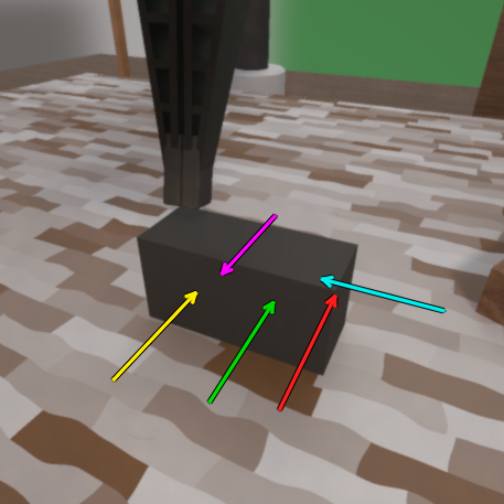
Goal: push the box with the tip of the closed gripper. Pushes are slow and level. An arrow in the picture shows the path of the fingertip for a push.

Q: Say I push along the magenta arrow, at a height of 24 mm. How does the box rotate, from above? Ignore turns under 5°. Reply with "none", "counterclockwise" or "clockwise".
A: counterclockwise
